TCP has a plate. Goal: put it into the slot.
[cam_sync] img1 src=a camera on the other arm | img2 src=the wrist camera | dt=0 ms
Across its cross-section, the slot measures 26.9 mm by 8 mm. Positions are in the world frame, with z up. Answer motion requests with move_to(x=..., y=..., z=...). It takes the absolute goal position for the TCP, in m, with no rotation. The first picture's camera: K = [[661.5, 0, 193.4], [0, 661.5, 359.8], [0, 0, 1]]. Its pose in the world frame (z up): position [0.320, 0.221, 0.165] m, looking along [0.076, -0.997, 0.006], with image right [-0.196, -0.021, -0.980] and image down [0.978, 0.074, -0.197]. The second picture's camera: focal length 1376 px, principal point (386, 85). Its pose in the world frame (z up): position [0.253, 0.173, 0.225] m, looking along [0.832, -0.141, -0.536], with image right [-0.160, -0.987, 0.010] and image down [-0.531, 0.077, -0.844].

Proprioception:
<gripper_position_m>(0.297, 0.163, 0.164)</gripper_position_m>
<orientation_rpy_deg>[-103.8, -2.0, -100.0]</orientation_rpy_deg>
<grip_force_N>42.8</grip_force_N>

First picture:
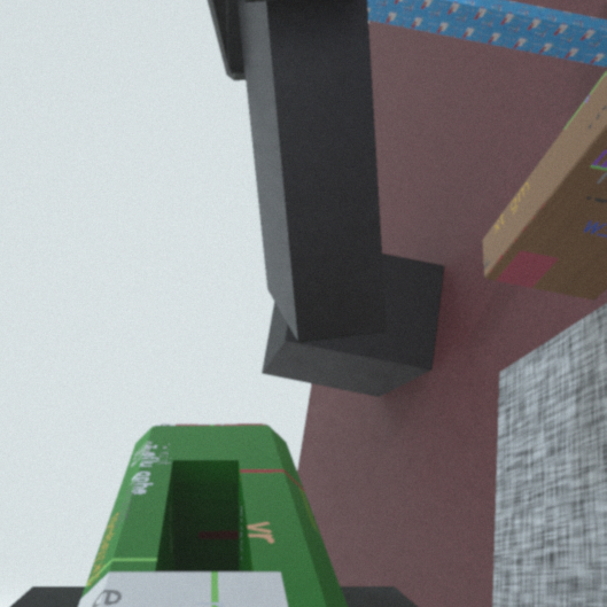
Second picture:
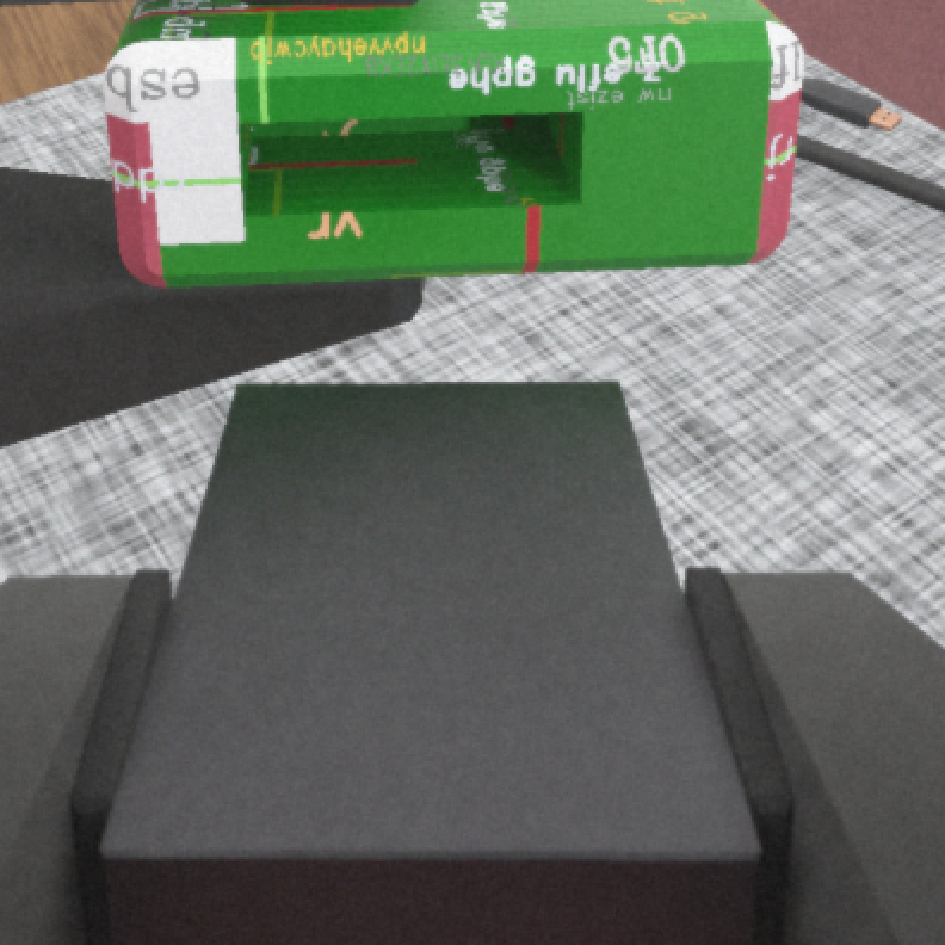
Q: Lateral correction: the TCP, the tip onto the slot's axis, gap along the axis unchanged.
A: move_to(x=0.299, y=0.163, z=0.174)
